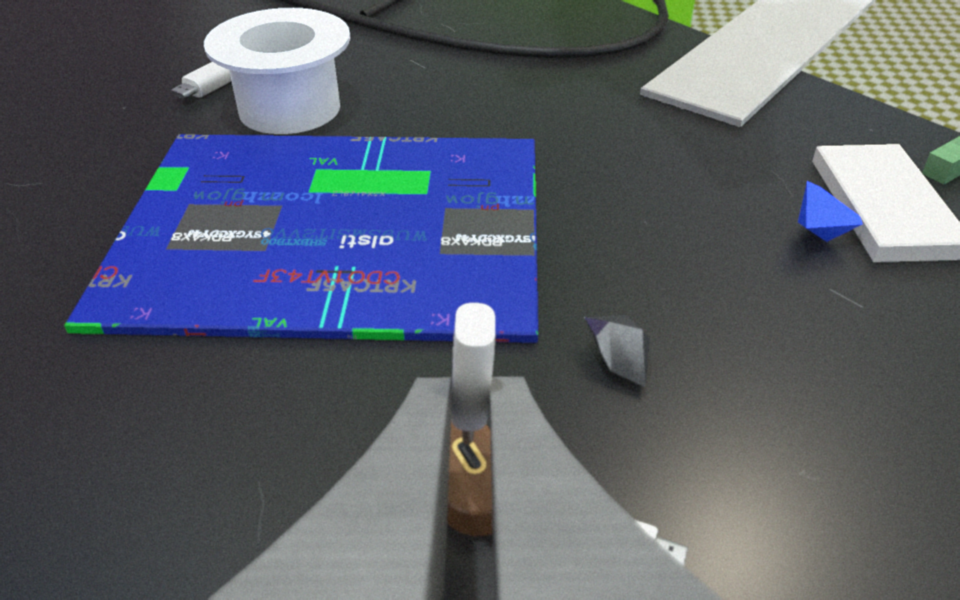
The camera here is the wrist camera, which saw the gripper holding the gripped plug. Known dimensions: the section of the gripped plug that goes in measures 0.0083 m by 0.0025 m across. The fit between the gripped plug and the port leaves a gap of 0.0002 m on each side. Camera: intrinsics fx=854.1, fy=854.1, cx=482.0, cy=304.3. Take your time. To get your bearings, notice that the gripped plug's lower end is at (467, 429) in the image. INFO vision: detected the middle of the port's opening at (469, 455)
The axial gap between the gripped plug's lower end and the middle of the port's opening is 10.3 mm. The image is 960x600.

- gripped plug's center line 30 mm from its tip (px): (474, 342)
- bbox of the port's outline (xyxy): [457, 441, 481, 469]
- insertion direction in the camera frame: [0.01, 0.75, 0.66]
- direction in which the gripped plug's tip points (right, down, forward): [-0.05, 0.66, 0.75]
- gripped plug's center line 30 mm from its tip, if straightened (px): (464, 327)
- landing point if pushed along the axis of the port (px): (468, 458)
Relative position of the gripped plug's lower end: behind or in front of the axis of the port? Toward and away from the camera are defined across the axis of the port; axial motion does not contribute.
in front
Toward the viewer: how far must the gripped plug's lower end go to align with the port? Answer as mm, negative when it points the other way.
-1.0
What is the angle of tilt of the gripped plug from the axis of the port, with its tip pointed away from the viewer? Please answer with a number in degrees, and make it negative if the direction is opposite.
+7
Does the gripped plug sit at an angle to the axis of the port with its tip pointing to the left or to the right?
left
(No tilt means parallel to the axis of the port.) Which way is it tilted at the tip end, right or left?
left
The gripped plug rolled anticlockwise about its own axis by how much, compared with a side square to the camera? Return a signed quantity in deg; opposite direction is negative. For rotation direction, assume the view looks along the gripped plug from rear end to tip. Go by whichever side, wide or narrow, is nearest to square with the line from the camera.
+3
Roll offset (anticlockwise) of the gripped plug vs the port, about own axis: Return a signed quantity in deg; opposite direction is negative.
-27
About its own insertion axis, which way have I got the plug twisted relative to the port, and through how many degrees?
Clockwise, through 27 degrees.
